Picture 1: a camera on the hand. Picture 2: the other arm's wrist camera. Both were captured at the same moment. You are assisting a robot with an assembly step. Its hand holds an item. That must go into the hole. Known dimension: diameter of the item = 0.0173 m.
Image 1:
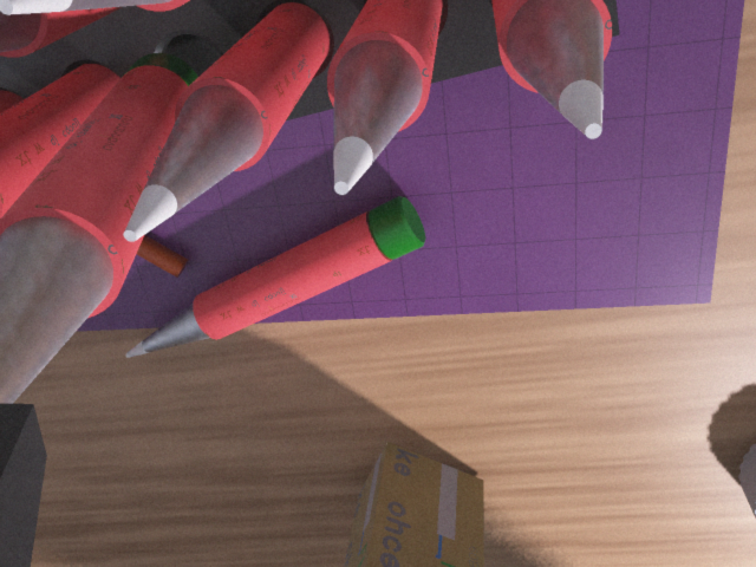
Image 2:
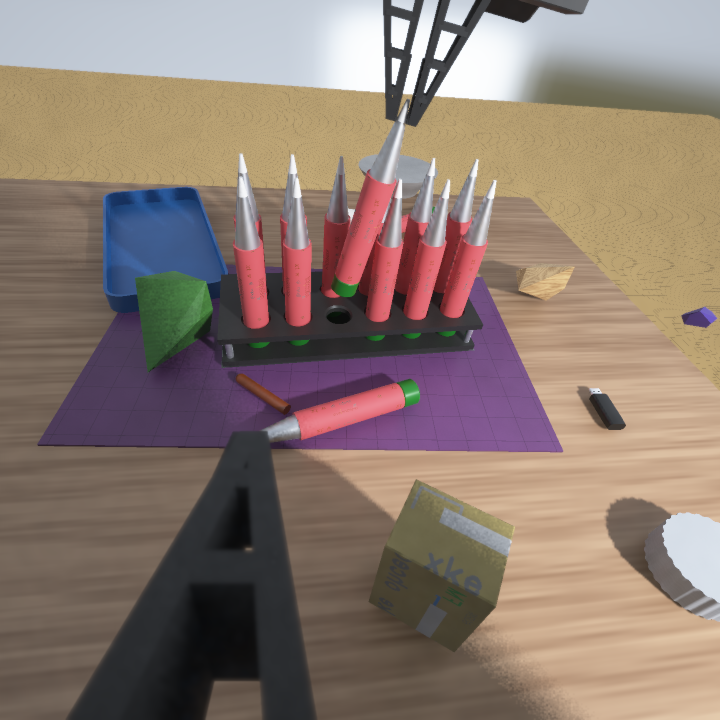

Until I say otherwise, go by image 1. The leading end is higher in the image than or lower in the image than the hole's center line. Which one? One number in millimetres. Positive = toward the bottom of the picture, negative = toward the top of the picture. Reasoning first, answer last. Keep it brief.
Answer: Leading end at (165, 89), hole at (191, 70)
Gap along the axis ≈ 21.4 mm
Pushed straight in, it lands at (195, 64)
Its miss has a component of 6.9 px toward the top of the picture
Scale that way ≈ 3.92 px/mm
Offset = 6.9 / 3.92 = 1.8 mm
So: -1.8
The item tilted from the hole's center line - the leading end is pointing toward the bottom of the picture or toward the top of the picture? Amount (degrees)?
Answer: 2 degrees down
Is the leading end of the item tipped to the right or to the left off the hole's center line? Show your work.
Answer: Leading end at (165, 89)
50 mm back along its center line: (113, 173)
If it were straight, that would be at (58, 180)
The difference has a component of 54.1 px to the right
At about 5.57 px/mm, that's 54.1 / 5.57 = 9.7 mm
Its back end leans asin(9.7 / 50) = 11° that way, so its leading end points to the left
So: left
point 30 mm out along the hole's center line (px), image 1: (146, 109)
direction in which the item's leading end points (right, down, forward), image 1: [-0.09, -0.53, 0.85]
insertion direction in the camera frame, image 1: [0.11, -0.55, 0.83]
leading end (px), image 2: (342, 289)
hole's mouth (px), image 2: (338, 314)
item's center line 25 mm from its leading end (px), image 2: (353, 260)
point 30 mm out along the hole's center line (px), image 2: (341, 281)
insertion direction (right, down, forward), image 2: [-0.10, 0.68, 0.73]
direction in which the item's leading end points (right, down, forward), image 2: [-0.29, 0.65, 0.70]
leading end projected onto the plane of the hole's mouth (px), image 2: (340, 313)
